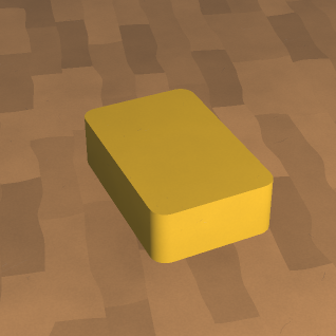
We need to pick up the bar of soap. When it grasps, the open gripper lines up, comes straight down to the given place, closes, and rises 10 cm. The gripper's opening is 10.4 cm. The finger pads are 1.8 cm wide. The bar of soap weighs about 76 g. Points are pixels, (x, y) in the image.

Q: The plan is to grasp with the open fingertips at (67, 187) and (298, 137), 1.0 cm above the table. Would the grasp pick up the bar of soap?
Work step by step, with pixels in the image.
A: Way in: clear.
The fingers overlap it by 1.3 cm from their tips.
Width at the pads: 5.1 cm
Once gripped, the pads press on it head-on.
Weight: about 76 g
Center of mass: (173, 168), 0.4 cm horizontally from the middle of where it's gripped
The pads can hold that.
Answer: Yes.
